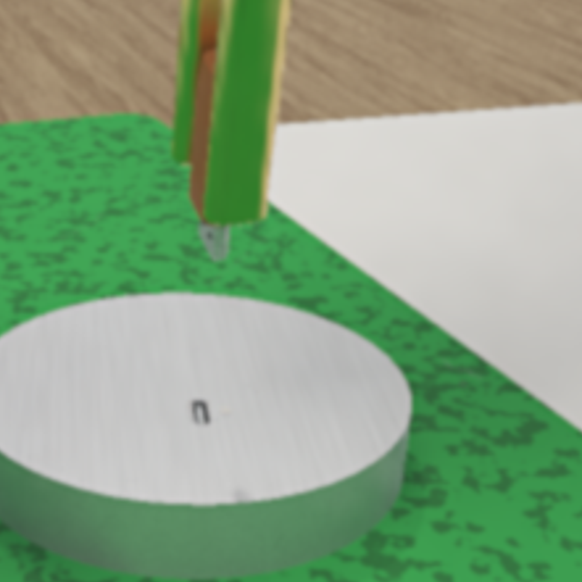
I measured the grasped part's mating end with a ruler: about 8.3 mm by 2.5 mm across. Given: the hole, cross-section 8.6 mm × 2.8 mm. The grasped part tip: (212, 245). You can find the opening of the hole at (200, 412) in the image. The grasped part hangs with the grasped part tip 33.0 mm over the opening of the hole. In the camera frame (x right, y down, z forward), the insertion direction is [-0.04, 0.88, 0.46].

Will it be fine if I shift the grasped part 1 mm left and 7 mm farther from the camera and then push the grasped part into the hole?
No. Swing the grasped part's rear end 2° left and 15° farther from the camera, pivoting on its tip. Twist it 13° clockwise, as seen from its rear end. Then make that move, and push it straight in.
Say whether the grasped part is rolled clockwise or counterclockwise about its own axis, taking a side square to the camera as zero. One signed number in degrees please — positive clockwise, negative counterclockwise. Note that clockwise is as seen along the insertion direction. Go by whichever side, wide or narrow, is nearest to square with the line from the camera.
-21
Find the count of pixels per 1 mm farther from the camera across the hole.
2.8
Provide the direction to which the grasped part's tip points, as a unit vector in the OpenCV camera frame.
[-0.07, 0.73, 0.68]
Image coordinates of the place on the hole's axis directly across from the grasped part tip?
(207, 230)
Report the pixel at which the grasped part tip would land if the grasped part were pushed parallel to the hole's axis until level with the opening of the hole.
(205, 431)
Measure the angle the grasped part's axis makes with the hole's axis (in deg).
15°
